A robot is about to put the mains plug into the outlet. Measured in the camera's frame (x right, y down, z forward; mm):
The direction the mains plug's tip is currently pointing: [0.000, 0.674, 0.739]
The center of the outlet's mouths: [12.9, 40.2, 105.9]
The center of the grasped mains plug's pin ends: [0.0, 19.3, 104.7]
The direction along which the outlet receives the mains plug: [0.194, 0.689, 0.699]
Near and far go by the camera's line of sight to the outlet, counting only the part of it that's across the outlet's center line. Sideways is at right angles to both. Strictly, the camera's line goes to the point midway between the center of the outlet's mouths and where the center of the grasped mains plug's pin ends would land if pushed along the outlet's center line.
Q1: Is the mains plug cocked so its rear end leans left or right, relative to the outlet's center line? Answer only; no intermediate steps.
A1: Right
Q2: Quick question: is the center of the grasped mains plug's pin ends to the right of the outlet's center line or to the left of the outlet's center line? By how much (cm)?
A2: Left, 0.62 cm
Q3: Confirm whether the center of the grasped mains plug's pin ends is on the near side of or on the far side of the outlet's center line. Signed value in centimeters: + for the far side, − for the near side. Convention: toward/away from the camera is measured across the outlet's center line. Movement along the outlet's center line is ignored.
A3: 1.59
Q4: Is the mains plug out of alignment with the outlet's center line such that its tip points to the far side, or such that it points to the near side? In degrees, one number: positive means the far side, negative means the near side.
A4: 5
